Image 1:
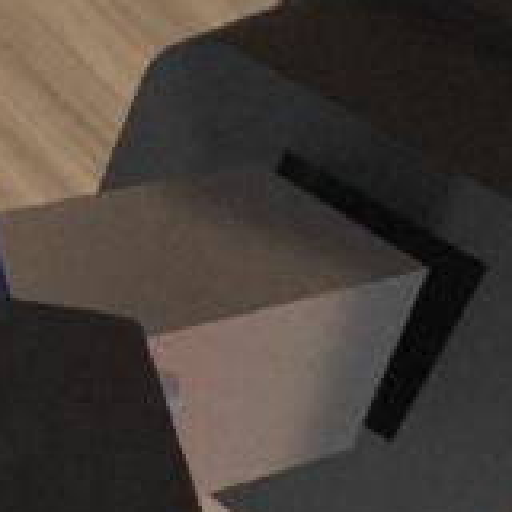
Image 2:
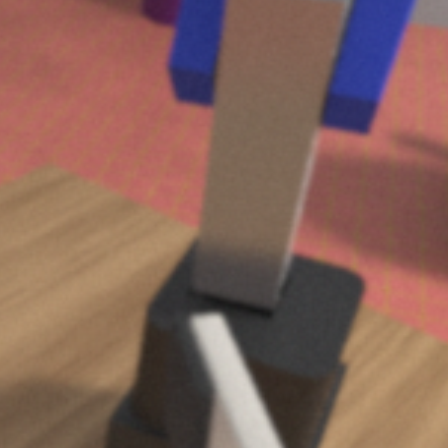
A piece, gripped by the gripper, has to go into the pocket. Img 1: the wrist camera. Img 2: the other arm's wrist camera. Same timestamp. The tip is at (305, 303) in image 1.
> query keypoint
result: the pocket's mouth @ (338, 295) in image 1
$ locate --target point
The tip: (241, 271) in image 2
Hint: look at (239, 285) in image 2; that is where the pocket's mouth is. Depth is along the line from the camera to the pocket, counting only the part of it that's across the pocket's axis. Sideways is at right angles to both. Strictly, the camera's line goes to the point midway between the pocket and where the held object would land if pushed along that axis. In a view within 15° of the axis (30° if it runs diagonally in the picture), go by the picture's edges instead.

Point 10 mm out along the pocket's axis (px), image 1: (290, 325)
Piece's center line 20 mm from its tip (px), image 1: (167, 338)
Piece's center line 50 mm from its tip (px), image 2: (270, 112)
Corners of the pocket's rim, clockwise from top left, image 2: (211, 253), (292, 276), (270, 320), (185, 293)
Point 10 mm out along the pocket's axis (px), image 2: (247, 254)
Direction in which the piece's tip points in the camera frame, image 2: [0.06, 0.65, 0.76]
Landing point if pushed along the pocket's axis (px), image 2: (238, 287)
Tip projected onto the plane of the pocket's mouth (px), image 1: (329, 289)
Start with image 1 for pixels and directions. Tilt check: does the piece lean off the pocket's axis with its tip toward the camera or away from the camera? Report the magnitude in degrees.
Toward, 5 degrees
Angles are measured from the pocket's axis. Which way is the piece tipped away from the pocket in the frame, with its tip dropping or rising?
dropping
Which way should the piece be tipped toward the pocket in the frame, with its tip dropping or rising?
rising
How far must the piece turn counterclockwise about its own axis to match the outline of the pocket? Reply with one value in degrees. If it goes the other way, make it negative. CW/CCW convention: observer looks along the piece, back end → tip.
-5
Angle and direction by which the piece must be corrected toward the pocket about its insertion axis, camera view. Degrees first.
5° clockwise
